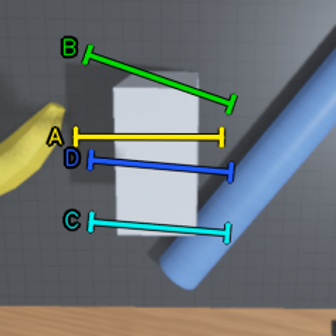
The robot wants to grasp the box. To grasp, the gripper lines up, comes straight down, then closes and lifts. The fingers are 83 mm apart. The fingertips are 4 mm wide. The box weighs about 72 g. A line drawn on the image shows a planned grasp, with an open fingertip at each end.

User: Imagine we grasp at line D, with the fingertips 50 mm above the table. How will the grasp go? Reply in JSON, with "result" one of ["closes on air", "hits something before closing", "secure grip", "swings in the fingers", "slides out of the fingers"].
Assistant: {"result": "secure grip"}
